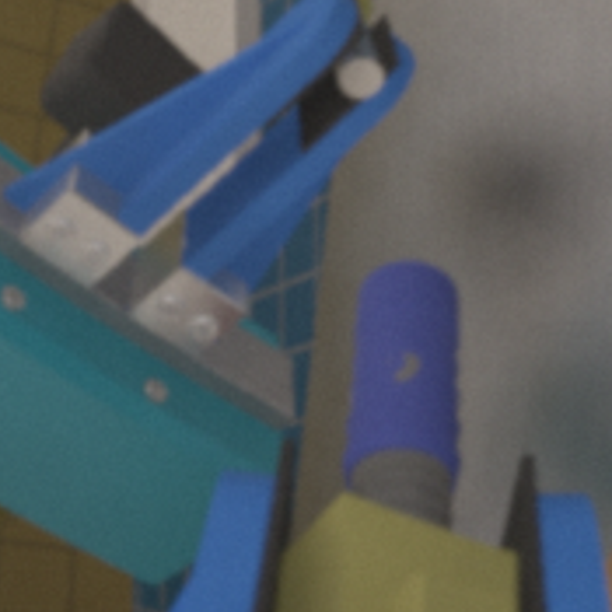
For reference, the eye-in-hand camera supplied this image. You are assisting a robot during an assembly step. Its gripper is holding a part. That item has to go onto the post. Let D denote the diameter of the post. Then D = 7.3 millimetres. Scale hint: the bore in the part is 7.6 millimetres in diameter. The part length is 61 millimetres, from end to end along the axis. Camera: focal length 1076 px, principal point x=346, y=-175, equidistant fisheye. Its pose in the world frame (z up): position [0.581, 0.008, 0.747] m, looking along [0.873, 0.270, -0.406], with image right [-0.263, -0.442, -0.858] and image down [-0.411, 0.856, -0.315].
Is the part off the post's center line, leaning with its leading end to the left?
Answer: no
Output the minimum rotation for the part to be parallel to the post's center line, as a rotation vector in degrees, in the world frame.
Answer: [2, -8, 5]
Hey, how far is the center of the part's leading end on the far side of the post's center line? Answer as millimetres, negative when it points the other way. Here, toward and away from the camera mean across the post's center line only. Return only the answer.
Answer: 3.0
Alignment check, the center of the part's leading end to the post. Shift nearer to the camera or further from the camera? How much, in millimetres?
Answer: nearer, 3.0 mm
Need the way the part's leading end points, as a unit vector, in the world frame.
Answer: [0.92, 0.03, -0.38]
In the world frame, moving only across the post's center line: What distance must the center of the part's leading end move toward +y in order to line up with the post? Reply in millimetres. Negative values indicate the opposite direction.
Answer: -3.2
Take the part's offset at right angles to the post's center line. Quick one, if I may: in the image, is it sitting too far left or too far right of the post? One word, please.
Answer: left
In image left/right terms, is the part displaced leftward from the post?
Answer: Yes
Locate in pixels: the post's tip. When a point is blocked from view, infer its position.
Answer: x=361, y=78
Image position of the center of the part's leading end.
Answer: x=408, y=298
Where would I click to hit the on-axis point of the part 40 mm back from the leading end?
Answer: x=397, y=549
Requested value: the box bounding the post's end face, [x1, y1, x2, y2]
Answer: [340, 59, 382, 97]
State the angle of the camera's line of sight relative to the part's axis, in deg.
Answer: 38.7 degrees
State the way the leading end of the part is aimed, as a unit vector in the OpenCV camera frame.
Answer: [0.07, -0.23, 0.97]
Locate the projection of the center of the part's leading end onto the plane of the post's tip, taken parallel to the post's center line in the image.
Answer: x=357, y=96
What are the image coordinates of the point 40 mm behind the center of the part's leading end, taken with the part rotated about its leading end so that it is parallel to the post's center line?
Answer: x=472, y=539
